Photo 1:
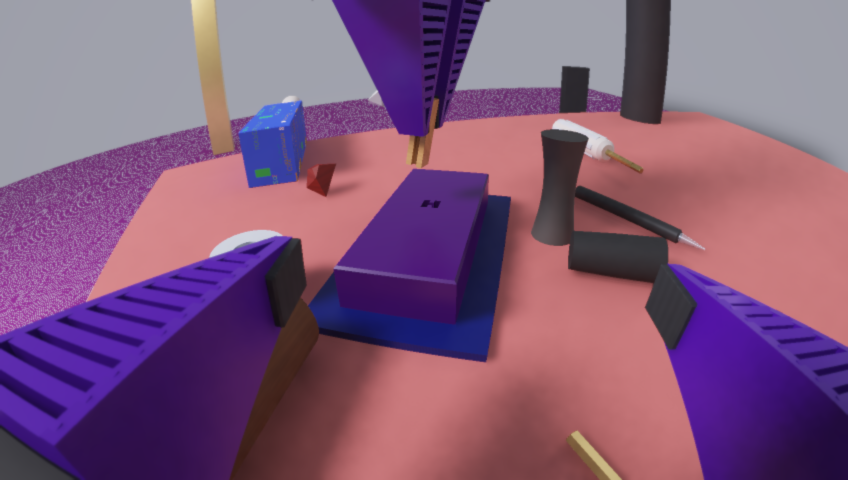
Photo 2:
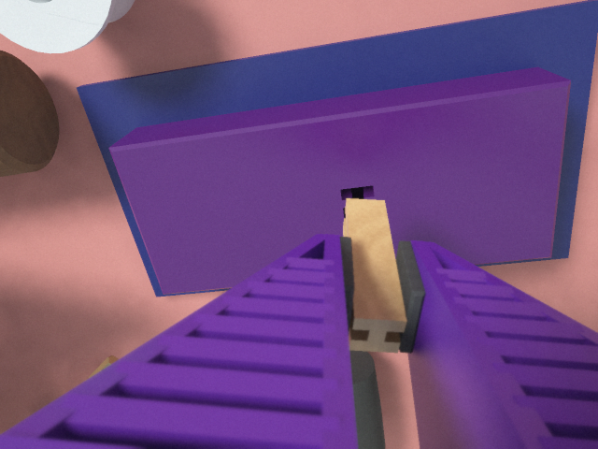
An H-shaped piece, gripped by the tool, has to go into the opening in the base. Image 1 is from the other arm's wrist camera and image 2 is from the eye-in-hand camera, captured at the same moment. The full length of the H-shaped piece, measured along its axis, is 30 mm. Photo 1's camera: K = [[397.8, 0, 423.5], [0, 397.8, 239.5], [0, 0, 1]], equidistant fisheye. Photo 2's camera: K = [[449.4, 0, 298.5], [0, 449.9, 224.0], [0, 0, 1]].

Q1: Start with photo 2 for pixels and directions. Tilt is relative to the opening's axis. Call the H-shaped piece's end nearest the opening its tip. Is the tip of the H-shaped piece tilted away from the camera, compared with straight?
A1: No
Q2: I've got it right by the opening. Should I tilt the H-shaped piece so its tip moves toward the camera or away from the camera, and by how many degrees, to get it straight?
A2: Tip away from the camera, 10°
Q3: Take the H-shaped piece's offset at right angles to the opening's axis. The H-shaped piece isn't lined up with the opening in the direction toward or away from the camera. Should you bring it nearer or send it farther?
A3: Farther
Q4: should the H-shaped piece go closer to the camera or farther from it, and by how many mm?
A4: farther from the camera, 6.0 mm
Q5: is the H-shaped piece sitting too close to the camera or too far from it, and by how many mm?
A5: too close to the camera, 6.0 mm
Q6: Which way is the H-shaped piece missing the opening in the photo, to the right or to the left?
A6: It's missing it to the right.
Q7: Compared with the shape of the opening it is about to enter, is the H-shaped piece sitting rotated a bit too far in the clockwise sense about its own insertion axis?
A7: Yes
